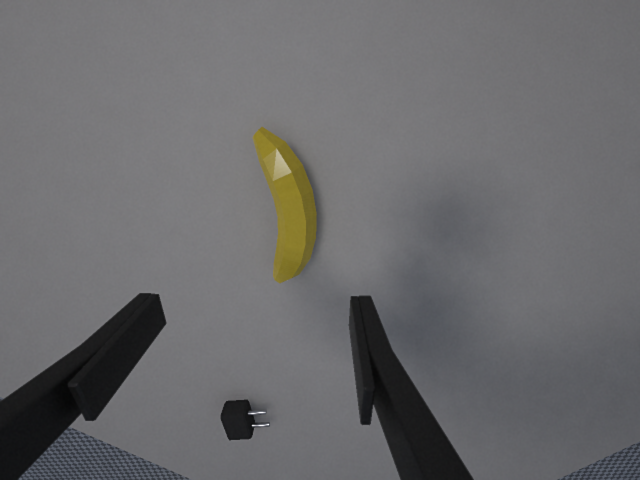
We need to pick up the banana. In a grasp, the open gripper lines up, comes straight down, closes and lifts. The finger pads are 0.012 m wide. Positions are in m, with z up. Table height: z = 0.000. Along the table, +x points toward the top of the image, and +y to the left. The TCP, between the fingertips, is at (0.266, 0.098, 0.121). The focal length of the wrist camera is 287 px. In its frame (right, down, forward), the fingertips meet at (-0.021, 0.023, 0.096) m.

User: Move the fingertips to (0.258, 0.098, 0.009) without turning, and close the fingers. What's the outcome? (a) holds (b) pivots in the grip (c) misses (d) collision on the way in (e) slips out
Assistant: a

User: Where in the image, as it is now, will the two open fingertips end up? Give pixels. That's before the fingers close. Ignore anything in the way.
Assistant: (247, 217) and (335, 218)

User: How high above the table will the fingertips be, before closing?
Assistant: 0.009 m

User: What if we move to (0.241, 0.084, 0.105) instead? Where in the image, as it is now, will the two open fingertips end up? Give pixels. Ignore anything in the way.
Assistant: (228, 330) and (375, 332)

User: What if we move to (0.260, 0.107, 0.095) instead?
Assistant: (176, 280) and (321, 282)
